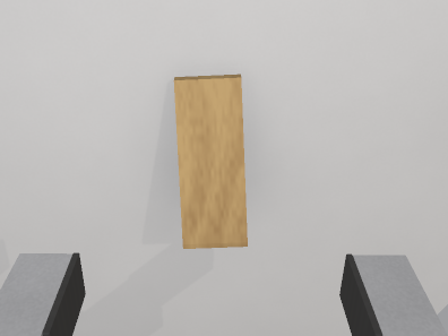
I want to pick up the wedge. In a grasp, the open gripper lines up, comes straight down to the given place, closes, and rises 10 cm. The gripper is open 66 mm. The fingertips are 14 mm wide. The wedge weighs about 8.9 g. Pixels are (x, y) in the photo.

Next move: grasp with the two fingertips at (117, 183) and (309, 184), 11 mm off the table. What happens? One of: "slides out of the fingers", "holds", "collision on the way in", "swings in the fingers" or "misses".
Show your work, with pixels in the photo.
Way in: clear.
The fingers overlap it by 6 mm from their tips.
Width at the pads: 22 mm
Once gripped, the pads press on it head-on.
Weight: about 8.9 g
Center of mass: (212, 174), 1 mm horizontally from the middle of where it's gripped
The pads can hold that.
Answer: holds
